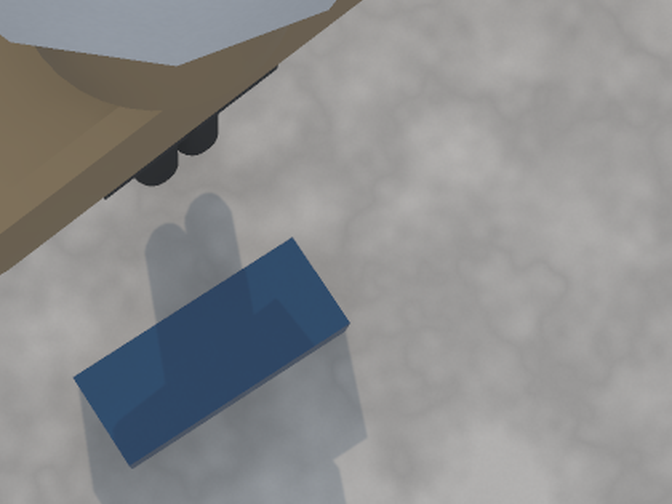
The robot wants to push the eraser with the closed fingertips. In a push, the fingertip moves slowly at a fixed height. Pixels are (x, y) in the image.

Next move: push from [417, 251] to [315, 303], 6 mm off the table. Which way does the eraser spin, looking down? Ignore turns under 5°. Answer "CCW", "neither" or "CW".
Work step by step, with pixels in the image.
In the image, it goes mostly left.
The center of mass is at [211, 353].
The push's line passes through the center of mass.
Pushing left, through the center of mass, slides it with almost no turn.
Answer: neither
